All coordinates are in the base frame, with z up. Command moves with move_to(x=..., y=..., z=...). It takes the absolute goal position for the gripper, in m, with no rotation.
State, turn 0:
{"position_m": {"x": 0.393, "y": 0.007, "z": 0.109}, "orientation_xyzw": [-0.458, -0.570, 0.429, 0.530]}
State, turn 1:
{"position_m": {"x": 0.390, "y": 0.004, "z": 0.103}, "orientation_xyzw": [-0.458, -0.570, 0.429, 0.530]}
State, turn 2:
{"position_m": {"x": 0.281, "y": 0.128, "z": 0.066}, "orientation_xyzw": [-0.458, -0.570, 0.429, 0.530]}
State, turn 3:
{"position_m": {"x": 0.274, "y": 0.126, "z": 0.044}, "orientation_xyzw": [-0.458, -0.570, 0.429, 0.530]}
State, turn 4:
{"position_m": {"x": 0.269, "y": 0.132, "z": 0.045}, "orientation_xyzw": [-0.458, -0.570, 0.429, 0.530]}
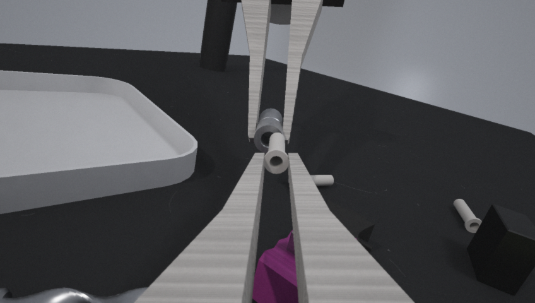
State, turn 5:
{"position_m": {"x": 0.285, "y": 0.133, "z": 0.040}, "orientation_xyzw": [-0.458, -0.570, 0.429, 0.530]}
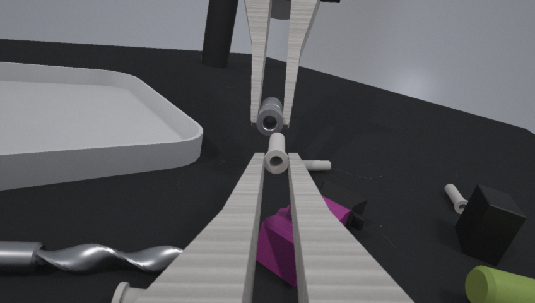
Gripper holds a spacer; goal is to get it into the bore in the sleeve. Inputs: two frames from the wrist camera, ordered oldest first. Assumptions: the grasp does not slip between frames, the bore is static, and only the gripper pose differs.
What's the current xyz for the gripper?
{"x": 0.285, "y": 0.133, "z": 0.040}
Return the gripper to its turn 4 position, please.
move_to(x=0.269, y=0.132, z=0.045)
